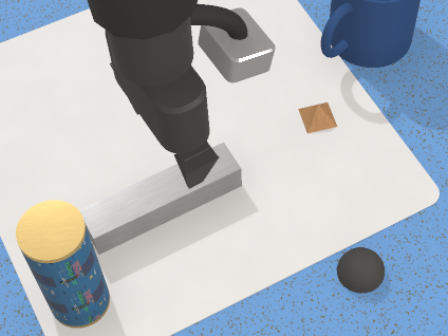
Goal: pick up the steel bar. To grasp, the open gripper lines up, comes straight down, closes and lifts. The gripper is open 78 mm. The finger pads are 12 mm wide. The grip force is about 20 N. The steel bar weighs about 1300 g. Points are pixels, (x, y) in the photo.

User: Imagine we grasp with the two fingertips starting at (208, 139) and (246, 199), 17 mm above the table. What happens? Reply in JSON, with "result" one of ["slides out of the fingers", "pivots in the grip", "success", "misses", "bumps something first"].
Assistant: {"result": "pivots in the grip"}
